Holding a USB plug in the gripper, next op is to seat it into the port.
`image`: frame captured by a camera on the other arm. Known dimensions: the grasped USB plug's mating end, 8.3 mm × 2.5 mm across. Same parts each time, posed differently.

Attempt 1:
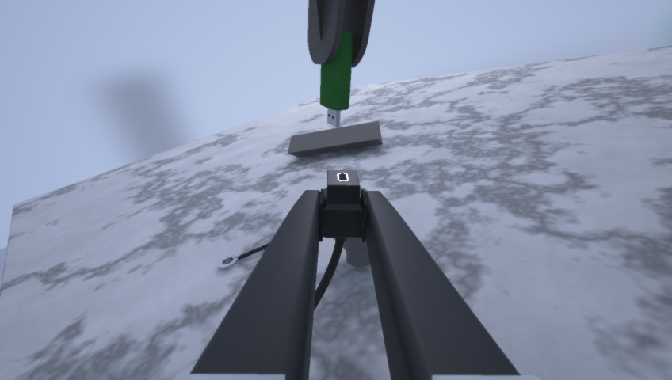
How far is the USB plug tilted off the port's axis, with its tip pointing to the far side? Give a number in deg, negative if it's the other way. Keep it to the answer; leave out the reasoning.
3
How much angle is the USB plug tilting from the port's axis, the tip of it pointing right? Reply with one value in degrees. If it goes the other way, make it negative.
-2
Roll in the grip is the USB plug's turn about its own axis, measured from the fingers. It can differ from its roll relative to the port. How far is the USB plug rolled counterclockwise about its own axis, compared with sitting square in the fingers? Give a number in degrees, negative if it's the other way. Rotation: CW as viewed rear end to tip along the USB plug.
0
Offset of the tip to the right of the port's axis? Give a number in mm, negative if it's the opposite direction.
-4.3
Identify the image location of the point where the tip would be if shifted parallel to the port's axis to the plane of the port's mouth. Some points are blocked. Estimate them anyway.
(332, 174)
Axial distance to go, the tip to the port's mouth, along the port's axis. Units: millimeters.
21.1 mm

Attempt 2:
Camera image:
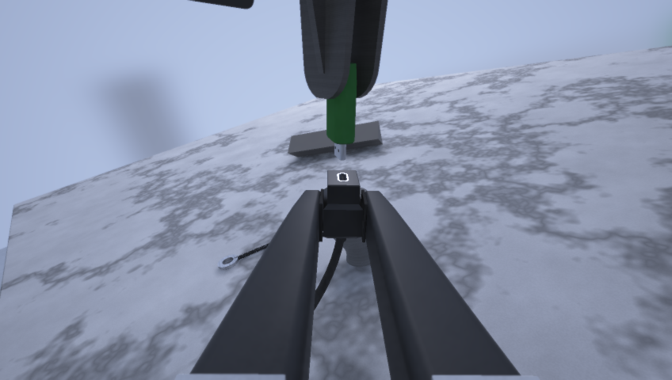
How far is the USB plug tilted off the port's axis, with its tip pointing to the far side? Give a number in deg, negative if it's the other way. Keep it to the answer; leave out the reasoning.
2
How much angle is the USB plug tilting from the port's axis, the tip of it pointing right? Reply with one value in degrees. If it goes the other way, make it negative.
0
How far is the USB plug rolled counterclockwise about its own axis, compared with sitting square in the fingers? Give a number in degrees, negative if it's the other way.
-20
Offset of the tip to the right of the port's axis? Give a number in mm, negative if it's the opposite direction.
-1.4
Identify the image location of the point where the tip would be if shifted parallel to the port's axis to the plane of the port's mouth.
(339, 183)
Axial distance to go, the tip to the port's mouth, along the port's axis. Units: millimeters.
10.8 mm

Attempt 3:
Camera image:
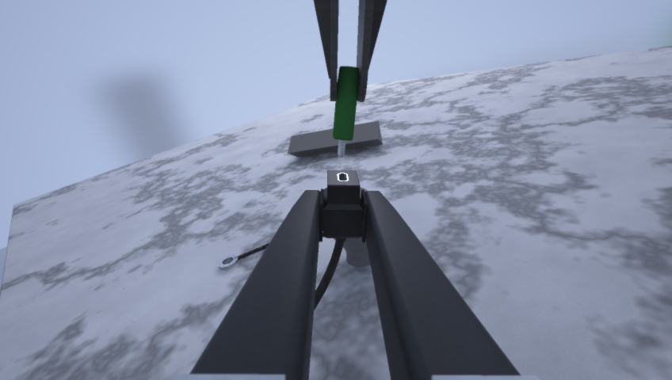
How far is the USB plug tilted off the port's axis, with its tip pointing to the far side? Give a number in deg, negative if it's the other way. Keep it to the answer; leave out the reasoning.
-7
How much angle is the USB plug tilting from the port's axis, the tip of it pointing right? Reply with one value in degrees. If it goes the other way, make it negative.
-4
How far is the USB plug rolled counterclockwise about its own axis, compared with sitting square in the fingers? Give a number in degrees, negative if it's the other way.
0
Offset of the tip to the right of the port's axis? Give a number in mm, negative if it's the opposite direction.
-1.1
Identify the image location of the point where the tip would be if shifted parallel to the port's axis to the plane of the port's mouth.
(340, 176)
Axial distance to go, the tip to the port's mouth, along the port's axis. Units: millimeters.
9.1 mm

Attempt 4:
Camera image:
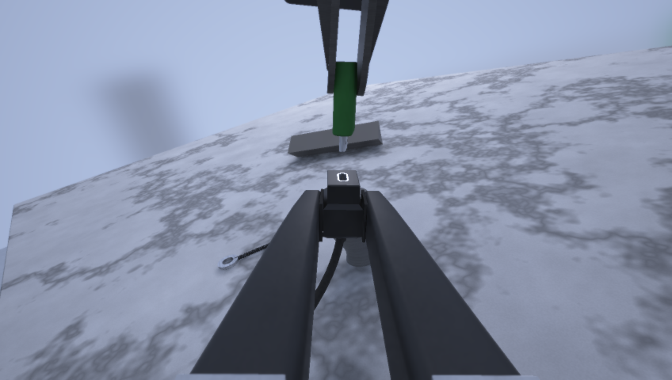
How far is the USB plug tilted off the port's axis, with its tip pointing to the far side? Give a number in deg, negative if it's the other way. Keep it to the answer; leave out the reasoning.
0
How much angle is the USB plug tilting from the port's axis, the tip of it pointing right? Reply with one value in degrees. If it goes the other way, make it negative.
-1
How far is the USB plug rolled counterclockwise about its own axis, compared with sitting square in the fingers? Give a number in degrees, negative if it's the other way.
-11
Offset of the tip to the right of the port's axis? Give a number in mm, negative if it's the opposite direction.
-0.2
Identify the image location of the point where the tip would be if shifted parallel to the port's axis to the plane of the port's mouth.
(342, 175)
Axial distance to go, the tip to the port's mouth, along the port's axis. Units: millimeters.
11.1 mm

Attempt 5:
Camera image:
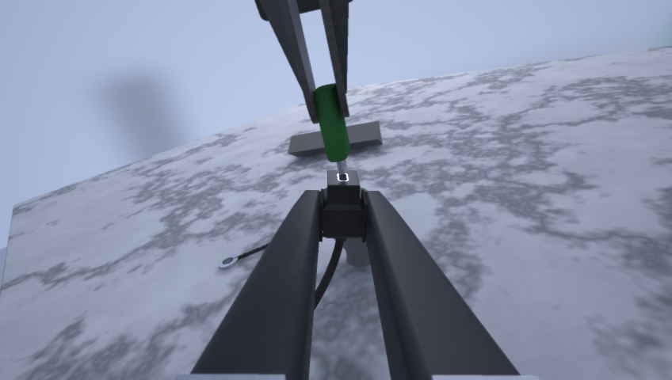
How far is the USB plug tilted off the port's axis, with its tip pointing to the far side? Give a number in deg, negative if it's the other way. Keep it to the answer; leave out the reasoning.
4
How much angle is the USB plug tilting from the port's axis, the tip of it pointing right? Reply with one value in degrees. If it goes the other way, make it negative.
13
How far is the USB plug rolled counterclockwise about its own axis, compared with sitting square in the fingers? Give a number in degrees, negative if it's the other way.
-11
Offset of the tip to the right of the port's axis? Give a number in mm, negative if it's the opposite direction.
0.1
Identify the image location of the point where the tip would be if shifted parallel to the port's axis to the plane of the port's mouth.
(342, 178)
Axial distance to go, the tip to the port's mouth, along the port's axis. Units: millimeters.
3.2 mm

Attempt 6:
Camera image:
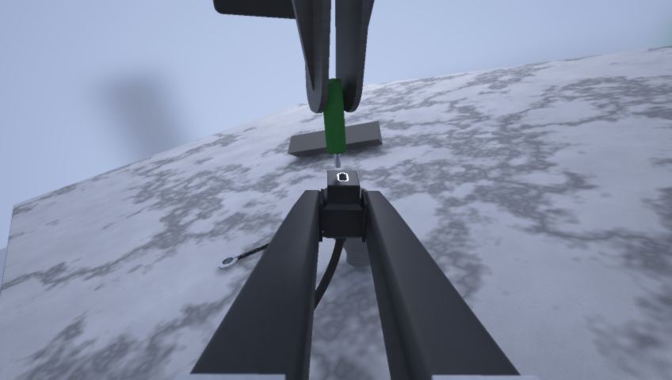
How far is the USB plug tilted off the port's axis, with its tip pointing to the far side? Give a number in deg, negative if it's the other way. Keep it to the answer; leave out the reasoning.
3
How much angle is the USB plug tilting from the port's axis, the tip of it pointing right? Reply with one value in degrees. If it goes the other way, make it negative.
5
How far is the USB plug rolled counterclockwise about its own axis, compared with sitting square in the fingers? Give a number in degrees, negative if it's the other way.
-19
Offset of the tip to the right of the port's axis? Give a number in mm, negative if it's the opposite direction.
-2.2
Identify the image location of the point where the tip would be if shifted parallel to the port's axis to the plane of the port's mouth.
(337, 174)
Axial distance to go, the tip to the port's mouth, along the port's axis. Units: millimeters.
4.6 mm

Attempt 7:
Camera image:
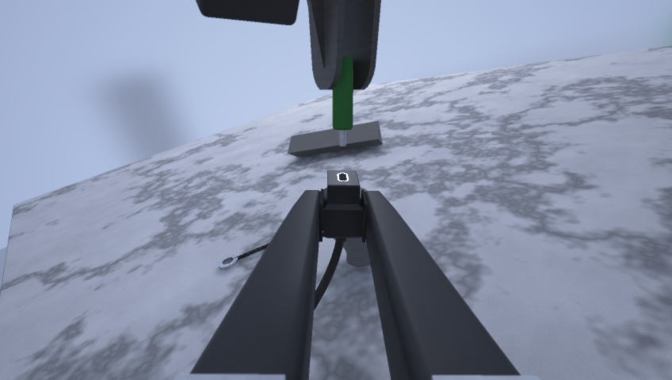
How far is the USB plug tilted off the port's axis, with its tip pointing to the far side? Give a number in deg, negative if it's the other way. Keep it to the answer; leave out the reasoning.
-5
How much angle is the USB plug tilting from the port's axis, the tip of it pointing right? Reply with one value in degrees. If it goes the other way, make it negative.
1
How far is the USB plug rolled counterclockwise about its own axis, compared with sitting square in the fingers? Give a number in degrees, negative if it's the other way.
-30
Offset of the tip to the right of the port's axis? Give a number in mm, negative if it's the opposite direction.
-0.3
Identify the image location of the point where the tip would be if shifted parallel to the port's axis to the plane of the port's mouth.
(342, 173)
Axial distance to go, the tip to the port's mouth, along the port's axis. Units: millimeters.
12.3 mm

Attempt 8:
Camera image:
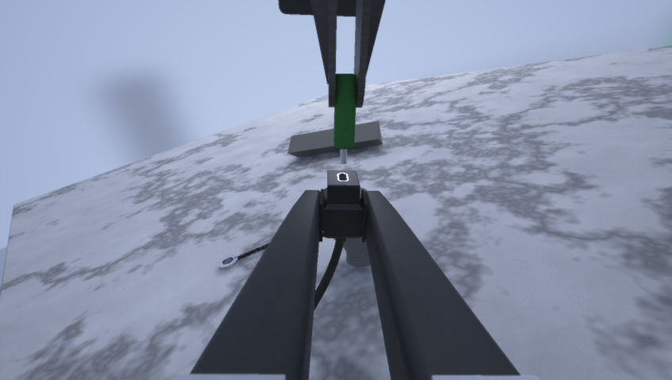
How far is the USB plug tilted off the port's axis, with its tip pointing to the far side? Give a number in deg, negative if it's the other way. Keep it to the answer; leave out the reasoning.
0
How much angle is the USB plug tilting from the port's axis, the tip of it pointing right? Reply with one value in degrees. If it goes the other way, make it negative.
0
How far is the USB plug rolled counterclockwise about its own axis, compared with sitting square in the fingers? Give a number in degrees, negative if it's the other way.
0
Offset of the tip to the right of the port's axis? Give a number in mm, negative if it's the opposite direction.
0.0
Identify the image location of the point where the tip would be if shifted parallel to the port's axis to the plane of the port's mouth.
(342, 177)
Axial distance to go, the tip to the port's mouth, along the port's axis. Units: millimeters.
6.8 mm
